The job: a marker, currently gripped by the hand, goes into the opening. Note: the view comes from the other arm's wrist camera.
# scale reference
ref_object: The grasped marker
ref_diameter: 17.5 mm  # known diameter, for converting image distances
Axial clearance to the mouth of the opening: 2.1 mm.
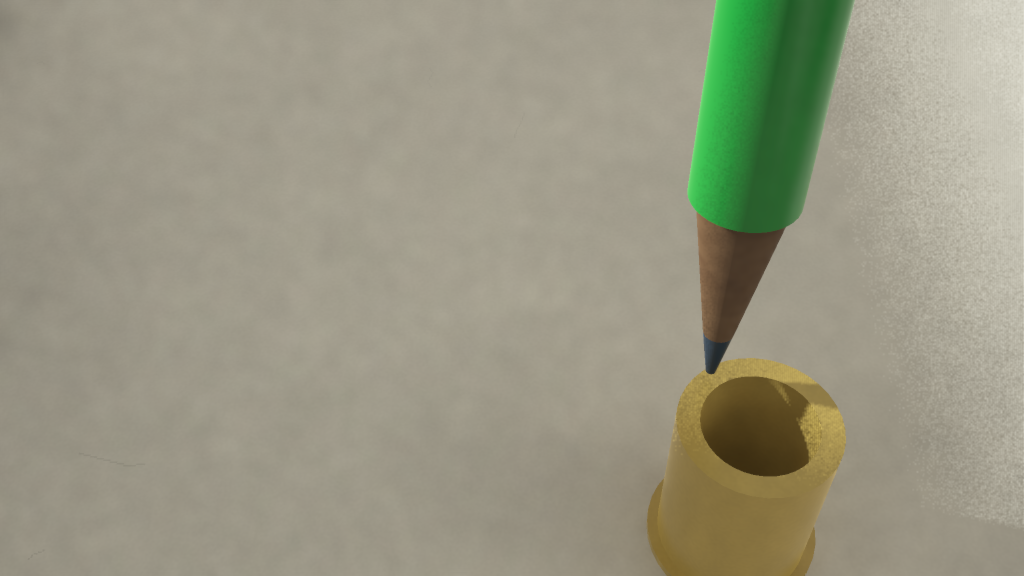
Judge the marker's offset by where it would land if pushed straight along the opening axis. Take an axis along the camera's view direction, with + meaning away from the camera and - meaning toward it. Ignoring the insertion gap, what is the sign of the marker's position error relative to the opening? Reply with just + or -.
+

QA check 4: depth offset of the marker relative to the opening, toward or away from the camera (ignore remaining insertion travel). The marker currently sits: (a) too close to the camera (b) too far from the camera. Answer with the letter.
b

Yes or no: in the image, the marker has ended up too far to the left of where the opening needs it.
Yes

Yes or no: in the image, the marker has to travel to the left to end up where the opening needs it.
No

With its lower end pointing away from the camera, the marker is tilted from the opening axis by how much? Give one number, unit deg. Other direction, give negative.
-6

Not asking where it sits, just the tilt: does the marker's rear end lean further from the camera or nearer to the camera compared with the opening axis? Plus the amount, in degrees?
Further, 6°
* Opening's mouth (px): (760, 424)
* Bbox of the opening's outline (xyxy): [700, 376, 821, 476]
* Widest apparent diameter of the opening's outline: 123 px
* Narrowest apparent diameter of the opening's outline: 97 px
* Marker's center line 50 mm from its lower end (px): (757, 132)
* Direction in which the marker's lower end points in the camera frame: [-0.01, 0.74, 0.68]
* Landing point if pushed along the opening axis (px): (709, 377)
